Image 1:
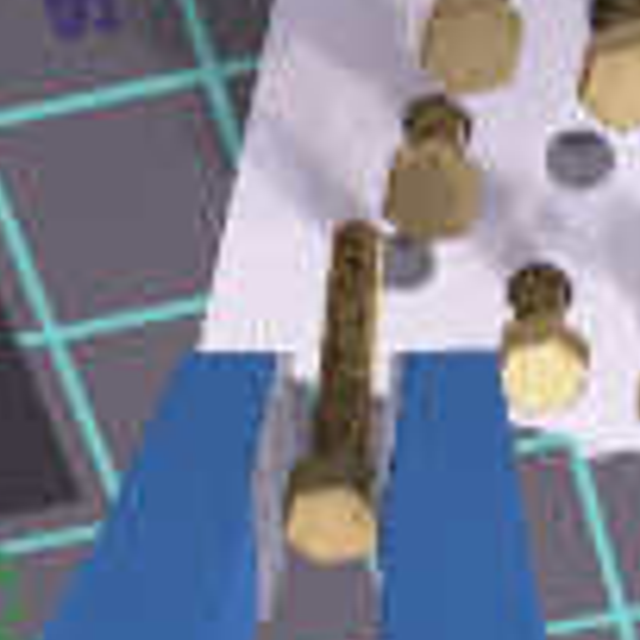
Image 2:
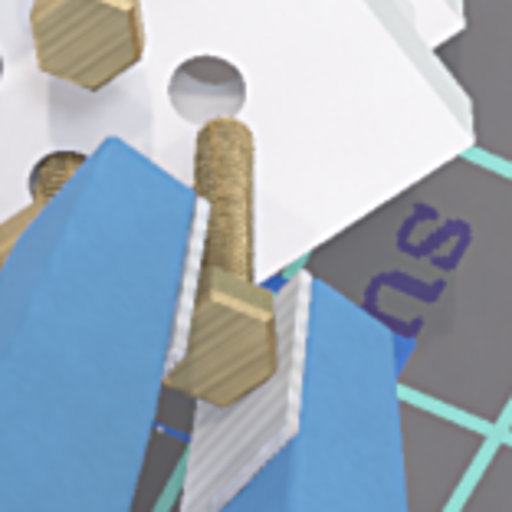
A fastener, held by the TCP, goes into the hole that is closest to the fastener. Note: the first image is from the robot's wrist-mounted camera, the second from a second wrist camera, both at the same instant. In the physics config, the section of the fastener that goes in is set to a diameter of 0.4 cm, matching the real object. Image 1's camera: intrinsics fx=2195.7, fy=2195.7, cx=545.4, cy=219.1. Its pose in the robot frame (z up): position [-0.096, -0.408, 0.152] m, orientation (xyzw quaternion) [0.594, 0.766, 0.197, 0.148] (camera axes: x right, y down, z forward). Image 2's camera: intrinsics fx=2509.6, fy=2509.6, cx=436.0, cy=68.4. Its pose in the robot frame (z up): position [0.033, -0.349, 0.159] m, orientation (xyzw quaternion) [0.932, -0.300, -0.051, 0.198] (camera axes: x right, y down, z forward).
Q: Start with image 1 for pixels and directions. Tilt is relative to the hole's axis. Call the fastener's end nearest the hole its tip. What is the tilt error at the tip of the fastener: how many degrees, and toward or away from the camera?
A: 4.8° toward the camera

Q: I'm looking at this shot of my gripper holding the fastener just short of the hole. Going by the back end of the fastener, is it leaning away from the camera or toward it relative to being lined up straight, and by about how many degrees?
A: Away from the camera, 4.8°

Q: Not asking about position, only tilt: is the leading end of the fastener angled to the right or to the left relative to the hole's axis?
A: left

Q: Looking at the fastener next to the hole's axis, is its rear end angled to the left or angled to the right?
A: right

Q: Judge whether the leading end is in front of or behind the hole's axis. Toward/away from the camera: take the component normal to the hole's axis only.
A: in front

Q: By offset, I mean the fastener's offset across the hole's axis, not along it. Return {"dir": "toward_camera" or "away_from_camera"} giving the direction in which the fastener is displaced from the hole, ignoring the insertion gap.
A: {"dir": "toward_camera"}

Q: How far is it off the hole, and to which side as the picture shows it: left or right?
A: 3.4 mm to the left

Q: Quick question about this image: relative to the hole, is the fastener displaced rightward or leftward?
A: It's displaced leftward.
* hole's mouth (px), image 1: (401, 262)
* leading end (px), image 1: (358, 240)
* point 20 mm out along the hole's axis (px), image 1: (386, 410)
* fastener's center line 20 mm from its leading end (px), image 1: (343, 408)
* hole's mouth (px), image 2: (207, 91)
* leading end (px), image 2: (225, 142)
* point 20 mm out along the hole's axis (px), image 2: (186, 231)
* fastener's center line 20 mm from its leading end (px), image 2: (221, 264)
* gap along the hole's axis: 0.3 mm
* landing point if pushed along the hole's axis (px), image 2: (225, 140)
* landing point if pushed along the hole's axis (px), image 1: (358, 238)
